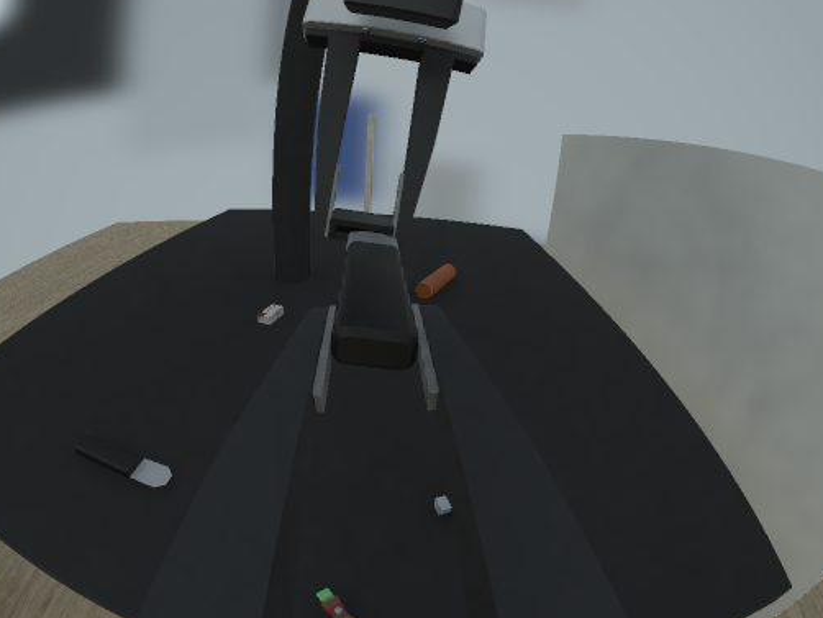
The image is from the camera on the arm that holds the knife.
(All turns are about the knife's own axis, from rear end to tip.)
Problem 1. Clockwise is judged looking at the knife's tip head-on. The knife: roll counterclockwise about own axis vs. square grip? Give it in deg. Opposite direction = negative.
9
